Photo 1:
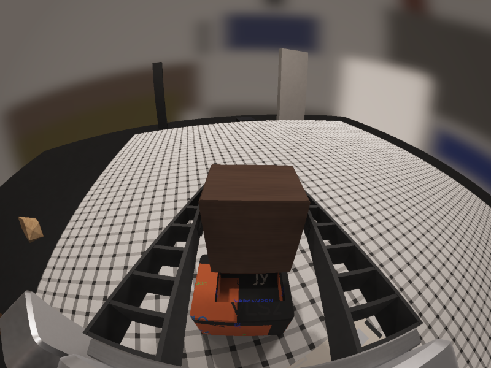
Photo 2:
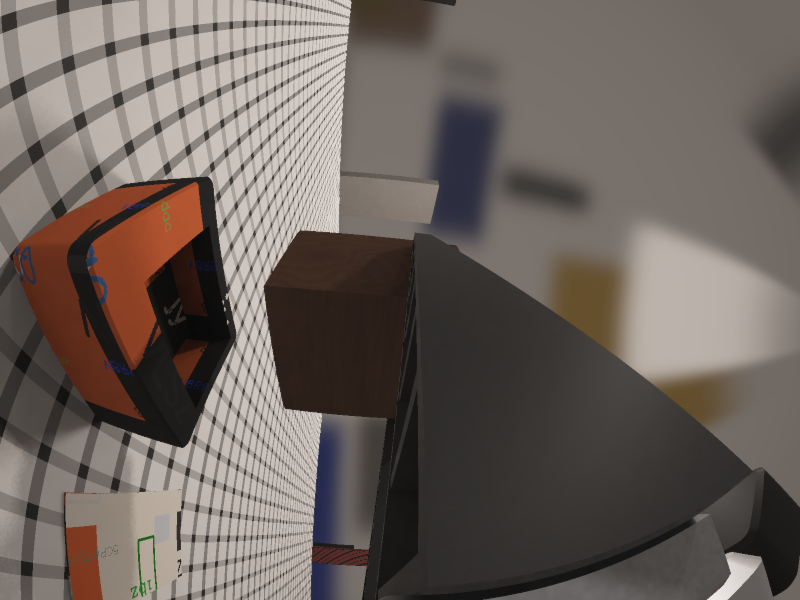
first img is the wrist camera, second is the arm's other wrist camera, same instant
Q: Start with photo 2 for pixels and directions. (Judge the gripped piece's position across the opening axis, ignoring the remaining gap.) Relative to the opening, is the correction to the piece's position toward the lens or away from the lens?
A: Toward the lens
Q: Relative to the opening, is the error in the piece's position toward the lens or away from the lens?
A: Away from the lens
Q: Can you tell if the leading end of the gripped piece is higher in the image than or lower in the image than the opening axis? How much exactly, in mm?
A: Higher, 2.1 mm
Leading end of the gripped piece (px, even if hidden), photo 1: x=250, y=251
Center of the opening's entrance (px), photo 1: x=249, y=280
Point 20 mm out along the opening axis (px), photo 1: x=250, y=265
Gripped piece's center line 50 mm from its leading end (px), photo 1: x=253, y=184
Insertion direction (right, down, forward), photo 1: [0.00, 0.86, 0.51]
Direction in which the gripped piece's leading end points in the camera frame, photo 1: [-0.01, 0.86, 0.51]
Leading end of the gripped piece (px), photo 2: x=287, y=319
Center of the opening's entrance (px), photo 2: x=197, y=317
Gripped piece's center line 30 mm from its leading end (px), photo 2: x=382, y=328
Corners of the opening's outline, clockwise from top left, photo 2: x=144, y=282, x=209, y=225, x=231, y=337, x=195, y=408
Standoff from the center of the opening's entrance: 31.6 mm
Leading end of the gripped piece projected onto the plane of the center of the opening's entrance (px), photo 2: x=201, y=311
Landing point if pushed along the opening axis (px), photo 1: x=249, y=276
